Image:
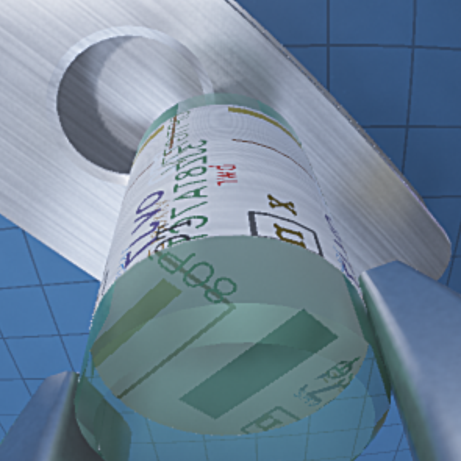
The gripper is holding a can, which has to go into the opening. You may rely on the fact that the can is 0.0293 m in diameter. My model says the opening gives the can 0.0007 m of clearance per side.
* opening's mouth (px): [128, 109]
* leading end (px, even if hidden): [220, 170]
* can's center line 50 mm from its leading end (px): [233, 402]
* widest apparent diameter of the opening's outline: 150 px
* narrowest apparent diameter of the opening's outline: 140 px
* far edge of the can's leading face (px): [206, 230]
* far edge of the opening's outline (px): [121, 176]
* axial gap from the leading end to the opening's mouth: 18.1 mm
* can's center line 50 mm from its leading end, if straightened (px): [231, 401]
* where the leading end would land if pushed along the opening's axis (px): [217, 132]
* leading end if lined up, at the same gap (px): [114, 143]
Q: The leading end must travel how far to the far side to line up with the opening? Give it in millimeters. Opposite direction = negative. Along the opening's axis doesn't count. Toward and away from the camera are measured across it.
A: -1.9
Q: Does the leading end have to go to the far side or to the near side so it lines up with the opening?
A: near side
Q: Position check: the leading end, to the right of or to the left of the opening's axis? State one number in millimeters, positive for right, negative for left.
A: 18.5
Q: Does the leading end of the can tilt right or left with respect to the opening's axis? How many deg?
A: 0°
